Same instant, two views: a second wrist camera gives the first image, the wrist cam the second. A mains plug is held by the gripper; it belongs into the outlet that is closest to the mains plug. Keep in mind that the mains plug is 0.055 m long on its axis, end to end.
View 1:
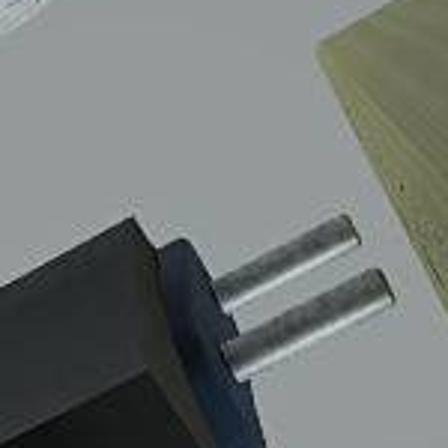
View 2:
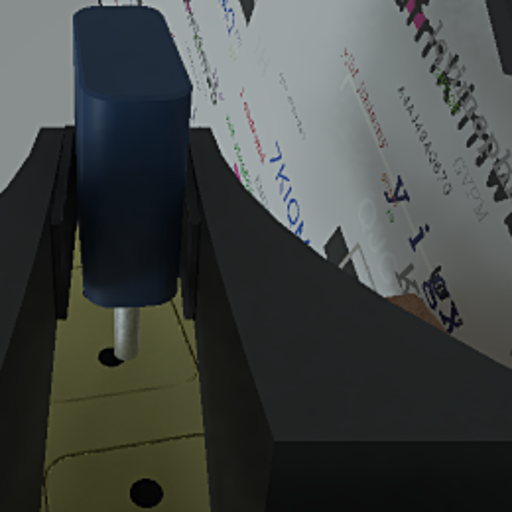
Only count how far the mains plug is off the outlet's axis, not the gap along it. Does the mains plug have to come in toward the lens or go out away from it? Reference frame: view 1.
out
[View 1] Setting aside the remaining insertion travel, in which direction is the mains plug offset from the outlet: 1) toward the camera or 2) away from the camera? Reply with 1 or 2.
1
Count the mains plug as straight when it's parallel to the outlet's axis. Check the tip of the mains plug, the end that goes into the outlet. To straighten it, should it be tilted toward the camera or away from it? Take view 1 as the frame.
Toward the camera
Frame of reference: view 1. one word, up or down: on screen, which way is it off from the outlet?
up
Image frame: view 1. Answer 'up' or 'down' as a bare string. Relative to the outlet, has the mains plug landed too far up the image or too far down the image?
up
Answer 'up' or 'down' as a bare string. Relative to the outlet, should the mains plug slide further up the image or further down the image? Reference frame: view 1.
down
